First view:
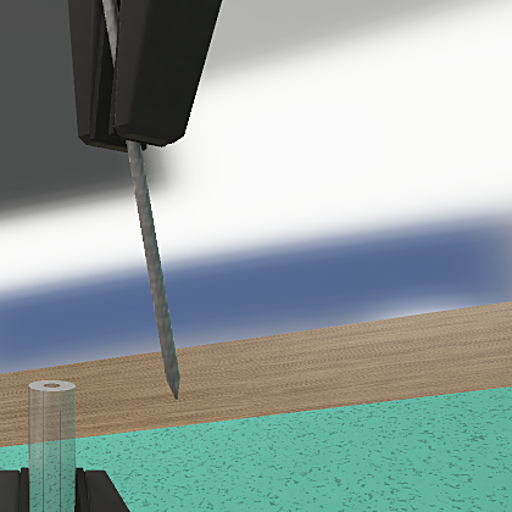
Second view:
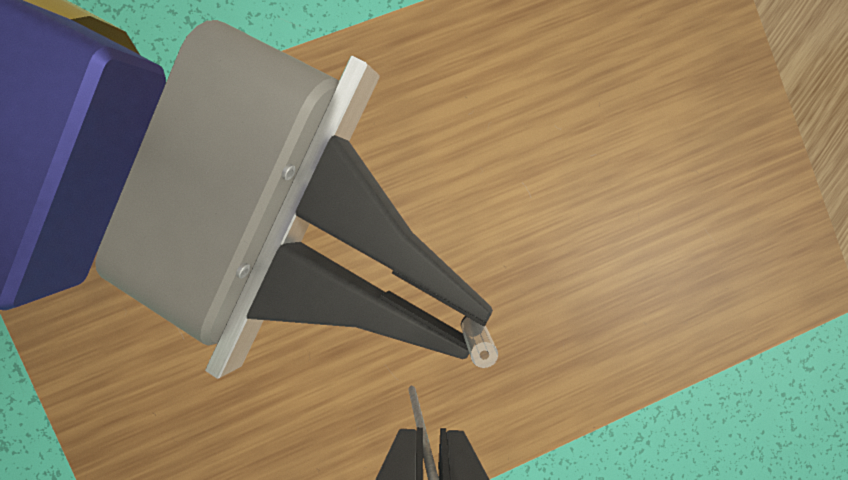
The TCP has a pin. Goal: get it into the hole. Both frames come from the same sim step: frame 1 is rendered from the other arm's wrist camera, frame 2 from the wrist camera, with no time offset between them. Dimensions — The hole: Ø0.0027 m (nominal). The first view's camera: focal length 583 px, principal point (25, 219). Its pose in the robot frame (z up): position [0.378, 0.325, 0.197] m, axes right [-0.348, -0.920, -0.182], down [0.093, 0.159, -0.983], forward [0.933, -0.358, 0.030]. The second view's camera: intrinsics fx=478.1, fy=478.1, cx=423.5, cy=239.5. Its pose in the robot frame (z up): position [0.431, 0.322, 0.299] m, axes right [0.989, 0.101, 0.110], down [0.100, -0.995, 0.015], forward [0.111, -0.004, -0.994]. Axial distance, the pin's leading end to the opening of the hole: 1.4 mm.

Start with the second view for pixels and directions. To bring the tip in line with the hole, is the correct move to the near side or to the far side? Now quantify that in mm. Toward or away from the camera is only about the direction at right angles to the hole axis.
3.6 mm to the near side
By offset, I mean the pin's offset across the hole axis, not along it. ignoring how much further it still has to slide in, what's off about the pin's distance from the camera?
it's too far
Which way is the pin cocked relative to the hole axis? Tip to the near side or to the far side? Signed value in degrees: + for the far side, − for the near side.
7
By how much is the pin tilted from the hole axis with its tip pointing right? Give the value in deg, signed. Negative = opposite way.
-5
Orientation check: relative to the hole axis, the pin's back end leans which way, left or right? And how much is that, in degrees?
5° right
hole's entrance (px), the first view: (51, 385)
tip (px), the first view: (176, 399)
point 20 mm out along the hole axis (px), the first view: (51, 257)
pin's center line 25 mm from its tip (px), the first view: (145, 213)
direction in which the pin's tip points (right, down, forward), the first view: [0.16, 0.99, -0.04]
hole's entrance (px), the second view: (484, 355)
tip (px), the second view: (411, 385)
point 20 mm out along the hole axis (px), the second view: (499, 392)
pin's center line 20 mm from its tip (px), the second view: (418, 416)
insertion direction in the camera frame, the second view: [-0.05, -0.19, 0.98]
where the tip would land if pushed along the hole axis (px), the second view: (410, 383)
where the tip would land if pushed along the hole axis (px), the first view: (176, 410)
